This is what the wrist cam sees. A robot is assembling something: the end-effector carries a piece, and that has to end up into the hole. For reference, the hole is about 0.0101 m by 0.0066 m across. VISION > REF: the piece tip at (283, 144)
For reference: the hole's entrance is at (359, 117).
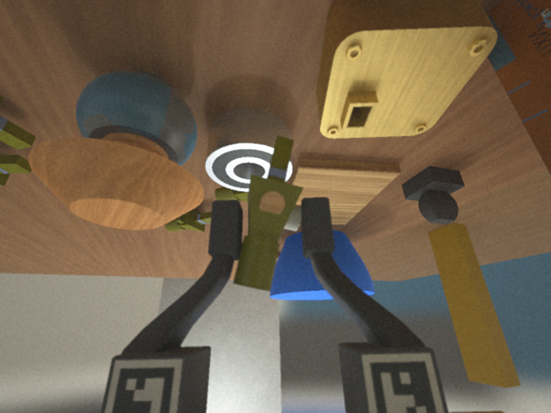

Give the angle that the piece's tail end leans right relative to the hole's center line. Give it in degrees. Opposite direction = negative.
-14
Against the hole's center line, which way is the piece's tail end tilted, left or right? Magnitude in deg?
14° left
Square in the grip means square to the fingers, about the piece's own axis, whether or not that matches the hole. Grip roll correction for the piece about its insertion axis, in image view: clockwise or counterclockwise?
counterclockwise
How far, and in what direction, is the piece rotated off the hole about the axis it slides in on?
11 degrees clockwise
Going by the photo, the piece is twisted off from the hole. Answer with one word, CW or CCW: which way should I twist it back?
CCW
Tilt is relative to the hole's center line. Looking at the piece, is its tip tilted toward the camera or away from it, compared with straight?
toward
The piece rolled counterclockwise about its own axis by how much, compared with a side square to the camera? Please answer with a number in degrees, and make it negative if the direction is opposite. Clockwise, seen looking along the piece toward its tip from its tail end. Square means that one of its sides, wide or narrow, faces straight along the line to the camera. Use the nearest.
-4
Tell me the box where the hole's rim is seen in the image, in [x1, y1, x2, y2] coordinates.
[346, 106, 372, 127]
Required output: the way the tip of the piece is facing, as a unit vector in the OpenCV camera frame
[0.20, -0.94, 0.27]
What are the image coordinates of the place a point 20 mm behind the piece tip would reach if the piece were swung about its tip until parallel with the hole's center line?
(285, 194)
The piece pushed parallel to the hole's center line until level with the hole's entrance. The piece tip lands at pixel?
(282, 120)
